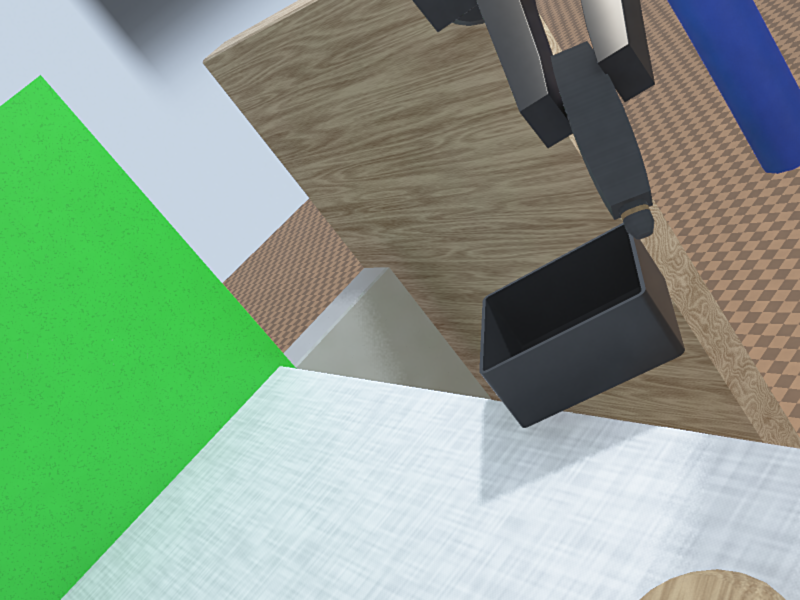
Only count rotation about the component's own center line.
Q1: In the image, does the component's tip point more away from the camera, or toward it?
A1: Toward
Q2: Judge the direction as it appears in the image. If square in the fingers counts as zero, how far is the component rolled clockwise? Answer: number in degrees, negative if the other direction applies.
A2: 15
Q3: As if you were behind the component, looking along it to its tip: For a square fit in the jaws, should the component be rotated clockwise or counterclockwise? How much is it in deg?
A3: 15 degrees clockwise
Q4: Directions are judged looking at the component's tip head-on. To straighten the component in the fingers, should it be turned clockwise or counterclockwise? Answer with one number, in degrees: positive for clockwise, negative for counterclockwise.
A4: -15
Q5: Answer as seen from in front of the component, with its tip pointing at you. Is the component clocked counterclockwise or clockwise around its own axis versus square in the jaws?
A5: Clockwise
